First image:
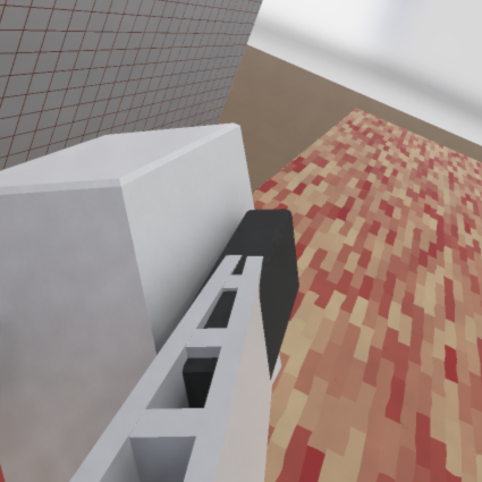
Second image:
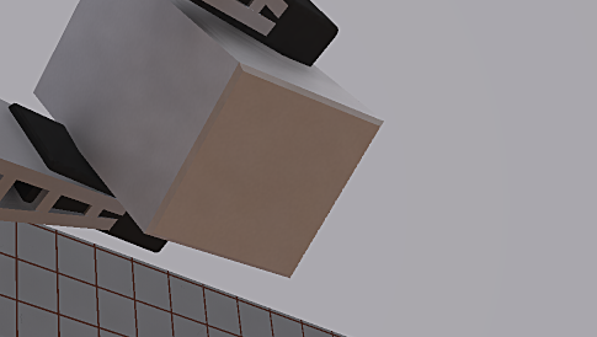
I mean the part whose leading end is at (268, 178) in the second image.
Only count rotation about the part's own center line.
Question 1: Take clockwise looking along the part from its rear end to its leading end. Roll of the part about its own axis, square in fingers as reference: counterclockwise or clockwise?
clockwise
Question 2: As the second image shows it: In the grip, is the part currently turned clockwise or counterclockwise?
counterclockwise
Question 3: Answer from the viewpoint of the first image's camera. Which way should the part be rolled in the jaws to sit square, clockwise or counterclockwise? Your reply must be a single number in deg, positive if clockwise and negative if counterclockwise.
-7.7
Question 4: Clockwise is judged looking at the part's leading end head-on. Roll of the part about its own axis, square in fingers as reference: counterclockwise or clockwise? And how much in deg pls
7.7 degrees counterclockwise
